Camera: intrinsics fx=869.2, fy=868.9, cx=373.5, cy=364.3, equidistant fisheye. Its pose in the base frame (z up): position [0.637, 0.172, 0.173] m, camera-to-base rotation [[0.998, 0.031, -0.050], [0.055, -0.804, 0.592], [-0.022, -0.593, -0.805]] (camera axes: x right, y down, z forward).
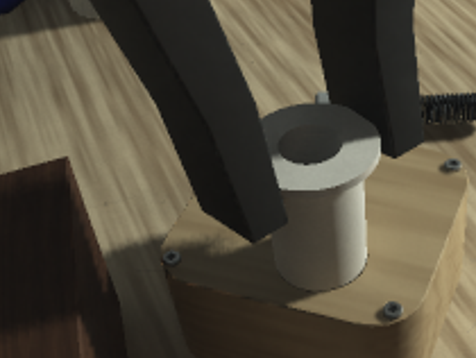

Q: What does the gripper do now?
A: It's lined up and straight, so push it straight in.
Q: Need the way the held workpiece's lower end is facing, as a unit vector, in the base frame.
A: [0.00, 0.00, -1.00]
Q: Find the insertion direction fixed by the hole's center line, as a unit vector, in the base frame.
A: [0.00, 0.00, -1.00]
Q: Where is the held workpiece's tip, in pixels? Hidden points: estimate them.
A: [320, 256]
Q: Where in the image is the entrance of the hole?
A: [321, 256]
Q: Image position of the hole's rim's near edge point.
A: [324, 291]
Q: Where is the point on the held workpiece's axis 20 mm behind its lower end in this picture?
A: [314, 190]
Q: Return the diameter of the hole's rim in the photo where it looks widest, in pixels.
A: 93
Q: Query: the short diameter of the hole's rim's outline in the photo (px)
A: 67
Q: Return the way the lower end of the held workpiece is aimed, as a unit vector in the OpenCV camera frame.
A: [0.02, 0.59, 0.80]
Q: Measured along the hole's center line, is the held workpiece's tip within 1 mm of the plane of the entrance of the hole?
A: yes
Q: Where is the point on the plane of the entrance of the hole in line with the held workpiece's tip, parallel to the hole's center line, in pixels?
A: [320, 256]
